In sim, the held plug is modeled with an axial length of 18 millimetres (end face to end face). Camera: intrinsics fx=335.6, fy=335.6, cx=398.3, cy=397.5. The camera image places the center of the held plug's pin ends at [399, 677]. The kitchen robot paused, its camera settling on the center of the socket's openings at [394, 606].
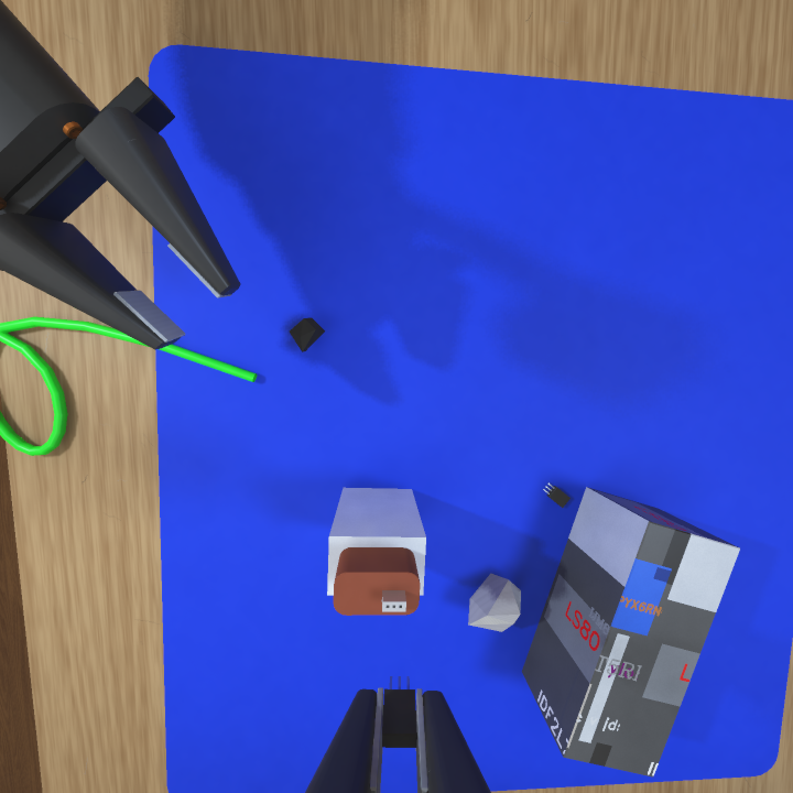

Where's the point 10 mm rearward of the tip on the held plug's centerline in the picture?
[399, 709]
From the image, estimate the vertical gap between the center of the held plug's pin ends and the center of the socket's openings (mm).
30.5
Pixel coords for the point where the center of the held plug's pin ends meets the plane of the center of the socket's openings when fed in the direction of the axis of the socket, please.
[394, 606]
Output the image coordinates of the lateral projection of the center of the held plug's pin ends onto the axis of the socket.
[399, 677]
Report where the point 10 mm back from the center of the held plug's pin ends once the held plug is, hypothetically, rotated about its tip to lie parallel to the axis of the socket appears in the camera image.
[402, 711]
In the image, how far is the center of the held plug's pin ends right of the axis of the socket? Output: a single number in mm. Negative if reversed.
0.0
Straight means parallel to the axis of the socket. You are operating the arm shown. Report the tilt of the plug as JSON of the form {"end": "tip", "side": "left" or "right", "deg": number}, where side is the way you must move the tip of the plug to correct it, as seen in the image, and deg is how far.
{"end": "tip", "side": "left", "deg": 4}
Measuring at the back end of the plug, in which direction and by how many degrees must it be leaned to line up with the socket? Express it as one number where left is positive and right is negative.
-4°
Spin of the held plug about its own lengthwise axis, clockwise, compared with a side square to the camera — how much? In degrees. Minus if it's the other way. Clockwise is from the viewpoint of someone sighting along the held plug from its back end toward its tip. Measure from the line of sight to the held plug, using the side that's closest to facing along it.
+1
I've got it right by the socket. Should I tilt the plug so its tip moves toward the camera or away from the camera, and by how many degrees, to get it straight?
Tip toward the camera, 4°
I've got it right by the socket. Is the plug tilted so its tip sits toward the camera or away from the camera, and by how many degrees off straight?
Tip away from the camera, 4°
